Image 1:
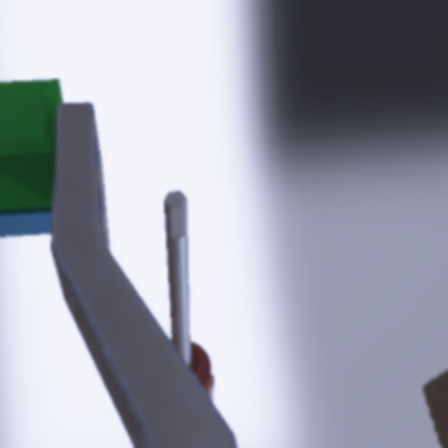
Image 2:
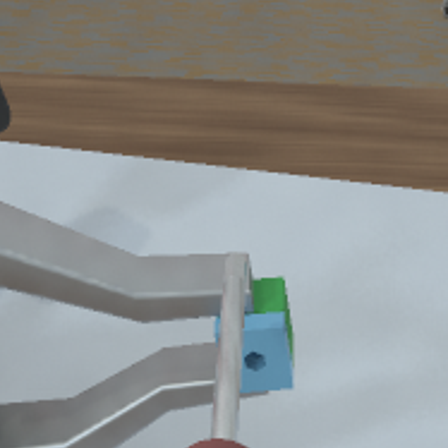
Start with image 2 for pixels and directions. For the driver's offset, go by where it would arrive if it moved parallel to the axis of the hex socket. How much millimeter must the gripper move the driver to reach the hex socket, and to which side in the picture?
5.3 mm to the right
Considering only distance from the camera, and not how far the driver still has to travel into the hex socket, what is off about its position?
It is too close to the camera
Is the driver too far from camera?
No
